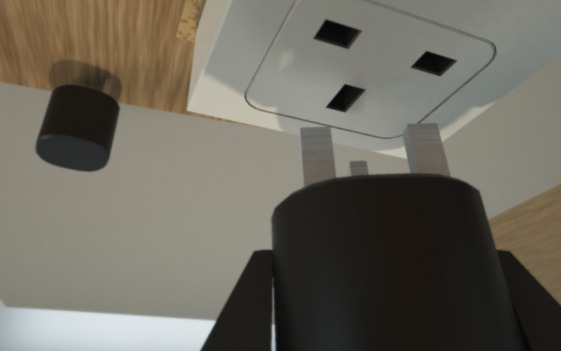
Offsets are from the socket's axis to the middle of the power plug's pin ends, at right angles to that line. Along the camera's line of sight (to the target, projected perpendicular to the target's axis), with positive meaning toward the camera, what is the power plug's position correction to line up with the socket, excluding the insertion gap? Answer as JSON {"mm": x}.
{"mm": 13.6}
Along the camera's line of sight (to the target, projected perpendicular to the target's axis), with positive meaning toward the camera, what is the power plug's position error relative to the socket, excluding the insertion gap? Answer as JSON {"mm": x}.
{"mm": -13.6}
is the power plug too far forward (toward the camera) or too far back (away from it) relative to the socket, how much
too far back, 13.6 mm
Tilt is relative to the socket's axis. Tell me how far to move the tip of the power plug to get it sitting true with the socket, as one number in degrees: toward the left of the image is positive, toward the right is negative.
-2°
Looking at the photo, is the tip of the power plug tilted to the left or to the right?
To the left.
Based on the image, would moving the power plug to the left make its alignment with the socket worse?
Yes
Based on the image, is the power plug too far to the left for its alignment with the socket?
Yes
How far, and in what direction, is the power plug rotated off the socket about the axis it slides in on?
22 degrees counterclockwise
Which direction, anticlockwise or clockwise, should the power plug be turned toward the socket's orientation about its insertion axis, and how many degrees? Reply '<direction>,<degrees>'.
clockwise,22
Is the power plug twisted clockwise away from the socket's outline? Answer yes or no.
No
